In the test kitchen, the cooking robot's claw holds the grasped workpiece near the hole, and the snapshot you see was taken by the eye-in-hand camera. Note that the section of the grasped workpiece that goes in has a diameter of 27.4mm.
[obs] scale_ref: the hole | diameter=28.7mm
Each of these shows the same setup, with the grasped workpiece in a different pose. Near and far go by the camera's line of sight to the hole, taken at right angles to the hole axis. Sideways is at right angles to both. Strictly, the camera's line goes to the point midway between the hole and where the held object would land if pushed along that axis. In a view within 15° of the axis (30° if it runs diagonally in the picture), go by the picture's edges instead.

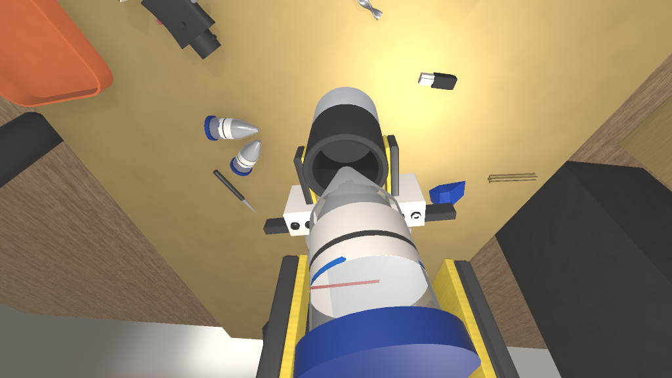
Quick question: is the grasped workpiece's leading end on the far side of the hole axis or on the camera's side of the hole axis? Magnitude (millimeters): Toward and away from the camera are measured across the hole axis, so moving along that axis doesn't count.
7.0 mm to the camera's side
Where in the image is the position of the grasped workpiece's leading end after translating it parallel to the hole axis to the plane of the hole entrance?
(346, 159)

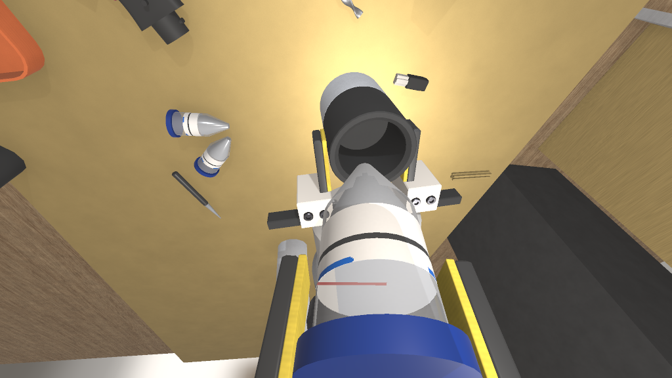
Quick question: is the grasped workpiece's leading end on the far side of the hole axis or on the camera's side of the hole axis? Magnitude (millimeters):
2.8 mm to the camera's side
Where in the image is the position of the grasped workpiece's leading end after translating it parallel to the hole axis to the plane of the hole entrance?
(358, 154)

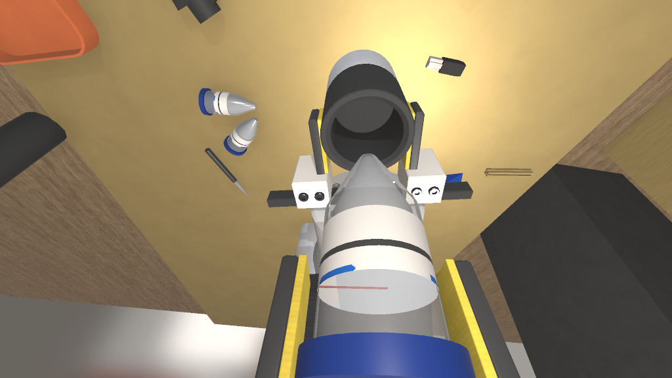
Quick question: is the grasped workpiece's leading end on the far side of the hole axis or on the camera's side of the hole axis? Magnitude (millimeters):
2.6 mm to the far side
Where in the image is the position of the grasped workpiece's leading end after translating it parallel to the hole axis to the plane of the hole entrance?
(366, 142)

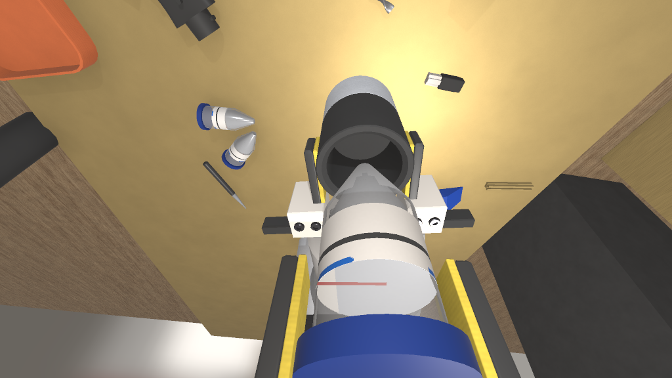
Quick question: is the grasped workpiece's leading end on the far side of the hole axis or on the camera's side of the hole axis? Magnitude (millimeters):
0.0 mm
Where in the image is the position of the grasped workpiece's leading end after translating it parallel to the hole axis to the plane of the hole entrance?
(364, 170)

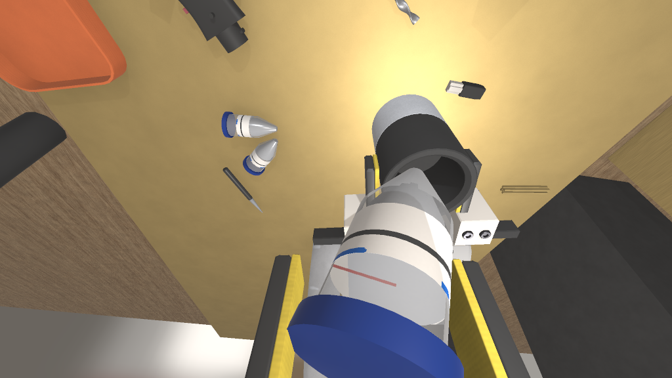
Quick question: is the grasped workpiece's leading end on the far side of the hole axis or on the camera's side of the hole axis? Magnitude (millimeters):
11.7 mm to the camera's side
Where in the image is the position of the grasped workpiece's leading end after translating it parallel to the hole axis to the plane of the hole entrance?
(412, 170)

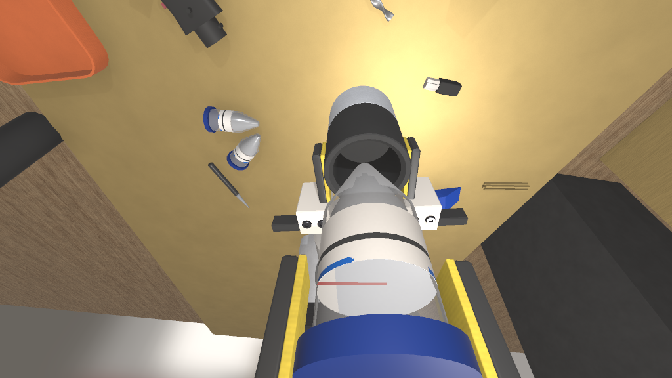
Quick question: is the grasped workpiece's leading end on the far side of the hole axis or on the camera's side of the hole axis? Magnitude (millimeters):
7.7 mm to the camera's side
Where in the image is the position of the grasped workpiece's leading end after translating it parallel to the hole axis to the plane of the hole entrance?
(363, 158)

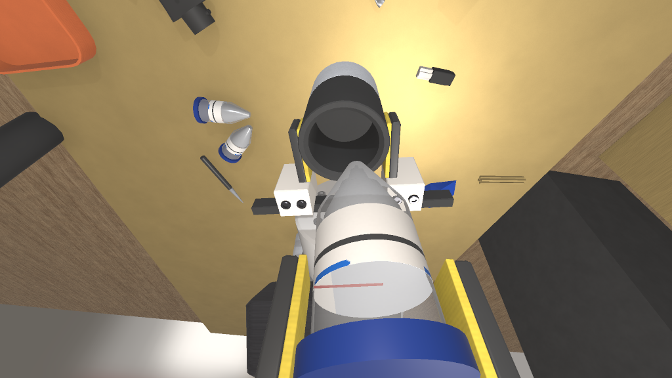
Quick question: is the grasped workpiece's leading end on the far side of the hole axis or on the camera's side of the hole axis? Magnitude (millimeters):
2.9 mm to the far side
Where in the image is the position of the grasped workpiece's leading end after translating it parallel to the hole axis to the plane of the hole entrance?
(355, 152)

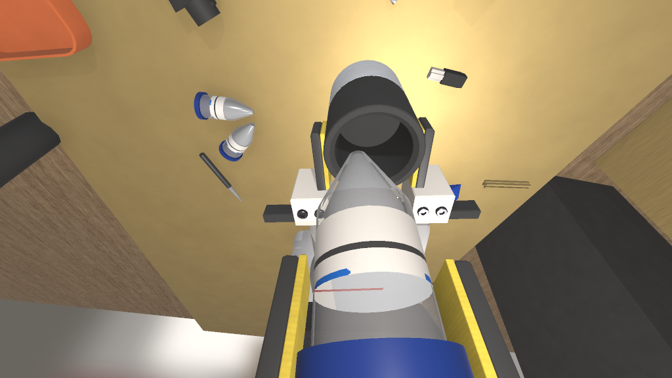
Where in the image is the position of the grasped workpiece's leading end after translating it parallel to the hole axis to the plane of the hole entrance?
(357, 154)
